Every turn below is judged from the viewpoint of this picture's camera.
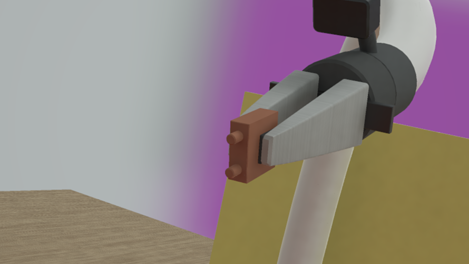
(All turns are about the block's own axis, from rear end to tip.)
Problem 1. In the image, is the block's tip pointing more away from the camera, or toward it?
toward
